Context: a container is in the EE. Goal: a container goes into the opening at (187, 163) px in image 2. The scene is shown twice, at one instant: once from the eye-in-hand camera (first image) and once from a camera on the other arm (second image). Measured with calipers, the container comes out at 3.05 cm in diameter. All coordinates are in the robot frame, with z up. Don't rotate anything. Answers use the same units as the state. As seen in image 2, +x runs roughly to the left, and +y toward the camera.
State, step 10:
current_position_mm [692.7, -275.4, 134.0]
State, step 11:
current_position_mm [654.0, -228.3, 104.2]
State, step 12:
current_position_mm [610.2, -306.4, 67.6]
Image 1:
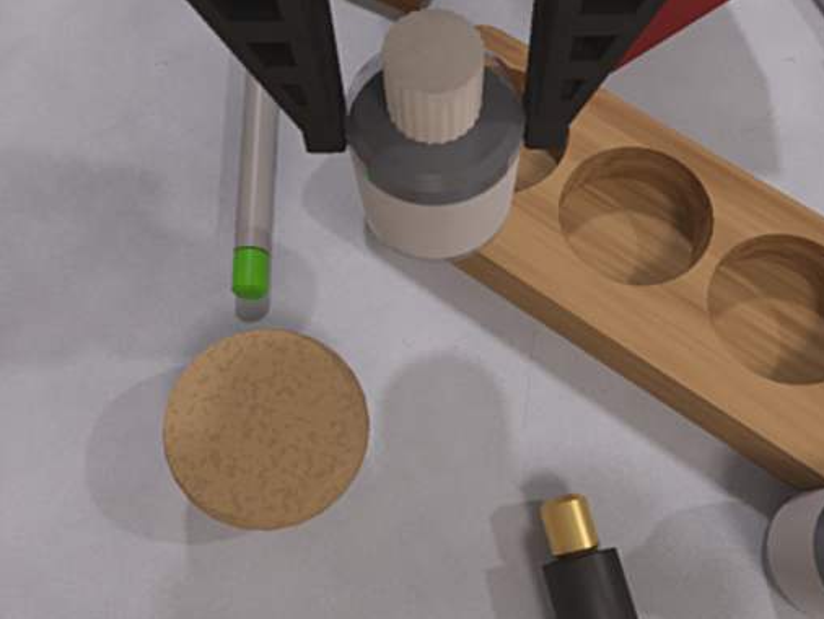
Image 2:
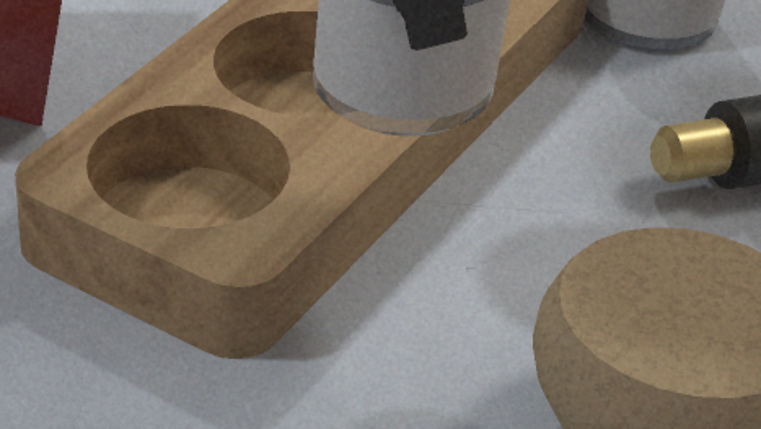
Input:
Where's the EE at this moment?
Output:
[610.2, -306.4, 67.6]
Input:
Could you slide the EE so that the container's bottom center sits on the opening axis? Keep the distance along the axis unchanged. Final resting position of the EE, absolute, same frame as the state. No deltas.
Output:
[646.1, -321.6, 67.6]
